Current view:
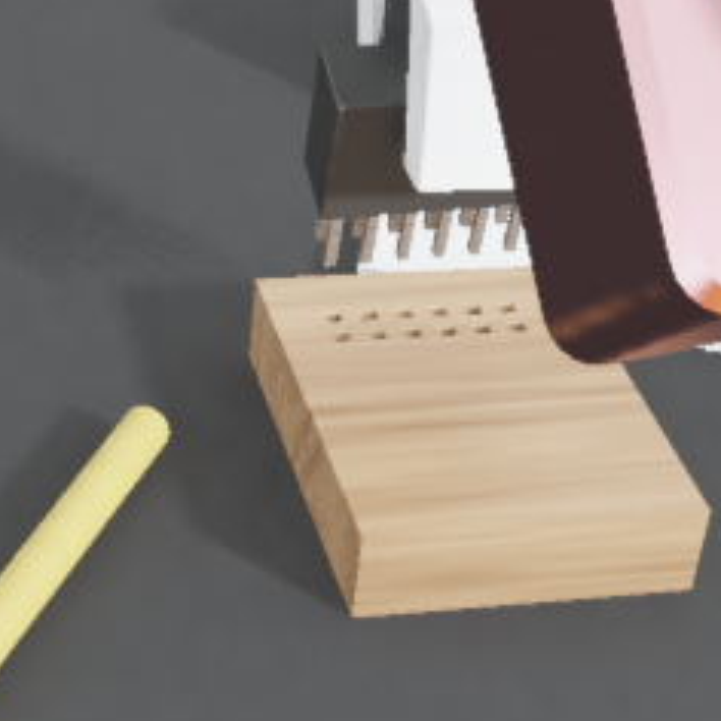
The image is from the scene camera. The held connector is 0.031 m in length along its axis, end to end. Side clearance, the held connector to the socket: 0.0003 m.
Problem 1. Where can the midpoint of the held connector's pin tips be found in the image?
[415, 241]

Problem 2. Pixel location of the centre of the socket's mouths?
[425, 321]

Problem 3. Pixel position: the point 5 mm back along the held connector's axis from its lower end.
[420, 215]

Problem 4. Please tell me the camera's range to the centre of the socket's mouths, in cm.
32.1 cm

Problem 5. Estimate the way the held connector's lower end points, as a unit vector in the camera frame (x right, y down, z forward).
[-0.09, 0.53, 0.84]

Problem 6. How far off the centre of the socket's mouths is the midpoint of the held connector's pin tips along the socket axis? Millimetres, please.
11 mm

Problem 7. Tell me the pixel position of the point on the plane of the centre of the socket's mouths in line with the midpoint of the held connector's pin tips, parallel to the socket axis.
[405, 313]

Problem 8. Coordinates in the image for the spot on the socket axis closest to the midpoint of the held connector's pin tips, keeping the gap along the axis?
[435, 248]

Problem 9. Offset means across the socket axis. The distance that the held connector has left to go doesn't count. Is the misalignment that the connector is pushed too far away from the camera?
Yes

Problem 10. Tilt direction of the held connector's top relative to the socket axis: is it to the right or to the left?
right

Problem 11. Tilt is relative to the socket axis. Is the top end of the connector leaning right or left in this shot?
Right.

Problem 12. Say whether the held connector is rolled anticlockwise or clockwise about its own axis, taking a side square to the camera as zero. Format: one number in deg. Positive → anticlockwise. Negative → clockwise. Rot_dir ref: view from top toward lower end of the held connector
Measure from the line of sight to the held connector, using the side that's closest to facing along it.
22

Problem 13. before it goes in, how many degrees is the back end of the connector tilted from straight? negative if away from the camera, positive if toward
+16°

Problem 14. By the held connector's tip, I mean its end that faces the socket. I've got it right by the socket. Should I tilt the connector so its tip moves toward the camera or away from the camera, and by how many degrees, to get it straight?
Tip toward the camera, 16°

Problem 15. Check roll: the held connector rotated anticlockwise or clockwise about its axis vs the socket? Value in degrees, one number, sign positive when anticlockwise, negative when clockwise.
0
